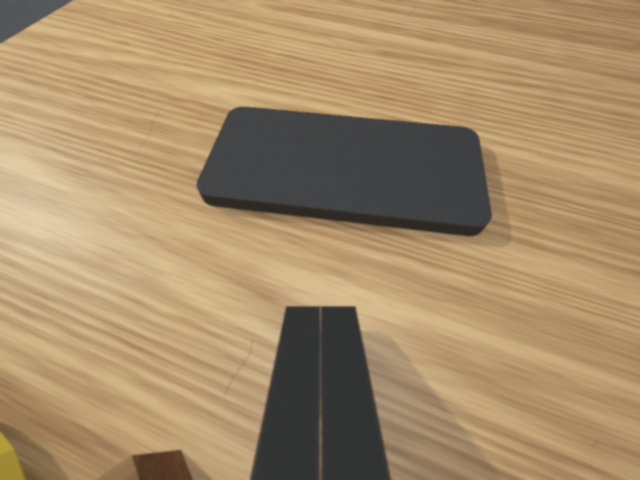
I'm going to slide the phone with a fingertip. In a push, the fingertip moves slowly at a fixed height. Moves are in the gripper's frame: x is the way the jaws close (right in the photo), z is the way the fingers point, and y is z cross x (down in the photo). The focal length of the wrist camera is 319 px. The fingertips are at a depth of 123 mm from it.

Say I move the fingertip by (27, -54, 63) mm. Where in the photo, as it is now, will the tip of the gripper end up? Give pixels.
(373, 162)

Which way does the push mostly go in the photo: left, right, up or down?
up

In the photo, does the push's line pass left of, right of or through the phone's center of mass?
Right of it

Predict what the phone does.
It slides, and turns counterclockwise by about 20° (seen from above).

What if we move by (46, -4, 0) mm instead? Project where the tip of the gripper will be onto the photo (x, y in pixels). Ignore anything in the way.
(442, 309)

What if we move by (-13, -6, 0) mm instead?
(286, 306)

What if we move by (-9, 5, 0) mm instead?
(297, 331)
